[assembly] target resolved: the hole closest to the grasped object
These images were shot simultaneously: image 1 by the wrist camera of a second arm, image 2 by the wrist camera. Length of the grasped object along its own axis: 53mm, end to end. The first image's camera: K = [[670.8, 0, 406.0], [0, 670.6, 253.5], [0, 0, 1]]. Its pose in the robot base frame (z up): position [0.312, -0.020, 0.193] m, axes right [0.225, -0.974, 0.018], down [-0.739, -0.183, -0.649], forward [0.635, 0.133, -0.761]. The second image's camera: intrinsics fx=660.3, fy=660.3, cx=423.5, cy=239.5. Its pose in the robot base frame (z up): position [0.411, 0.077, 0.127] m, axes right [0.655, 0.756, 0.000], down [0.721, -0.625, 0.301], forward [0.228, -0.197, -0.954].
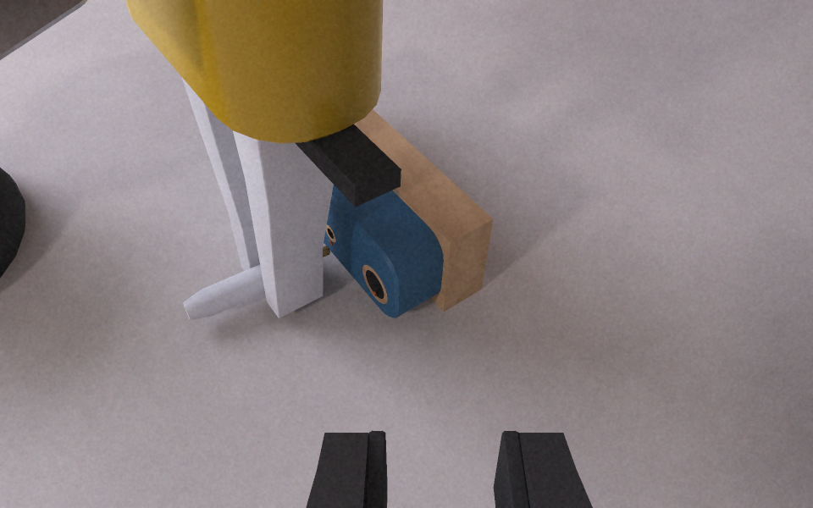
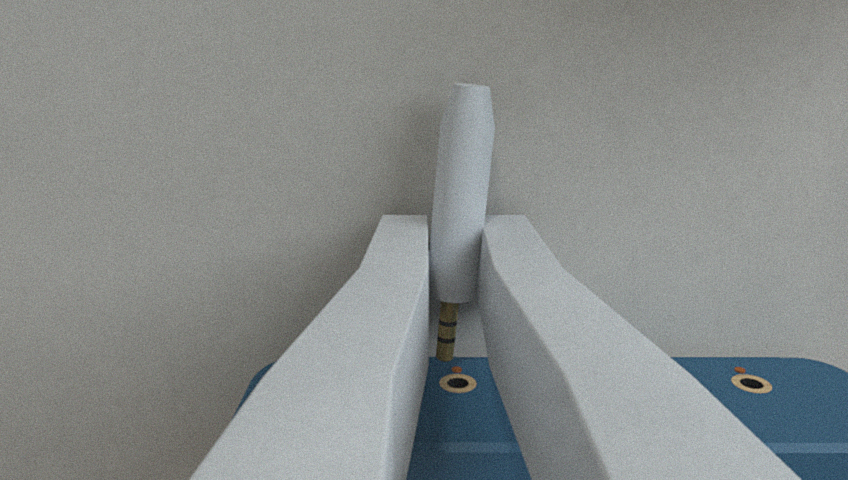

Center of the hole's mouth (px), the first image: x=330, y=233
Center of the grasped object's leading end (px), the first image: x=328, y=249
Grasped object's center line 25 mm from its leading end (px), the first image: x=264, y=277
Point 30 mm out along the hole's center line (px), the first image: x=255, y=271
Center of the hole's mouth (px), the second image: x=457, y=383
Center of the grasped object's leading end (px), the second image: x=444, y=359
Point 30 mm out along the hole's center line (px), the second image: x=460, y=233
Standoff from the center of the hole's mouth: 2.7 mm
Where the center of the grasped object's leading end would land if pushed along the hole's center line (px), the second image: x=444, y=371
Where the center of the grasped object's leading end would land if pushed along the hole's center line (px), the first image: x=335, y=246

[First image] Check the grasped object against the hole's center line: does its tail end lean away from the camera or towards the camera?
Away

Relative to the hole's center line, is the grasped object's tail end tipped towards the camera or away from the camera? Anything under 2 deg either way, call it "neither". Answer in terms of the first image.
Away

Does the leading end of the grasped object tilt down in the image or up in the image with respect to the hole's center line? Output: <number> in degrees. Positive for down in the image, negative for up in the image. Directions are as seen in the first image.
3

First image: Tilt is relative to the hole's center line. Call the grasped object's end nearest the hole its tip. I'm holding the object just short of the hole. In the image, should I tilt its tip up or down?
Up

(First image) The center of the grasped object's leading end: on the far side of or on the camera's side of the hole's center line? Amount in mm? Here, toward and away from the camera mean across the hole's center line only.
2.0 mm to the far side

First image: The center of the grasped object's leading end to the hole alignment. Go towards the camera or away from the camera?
Towards
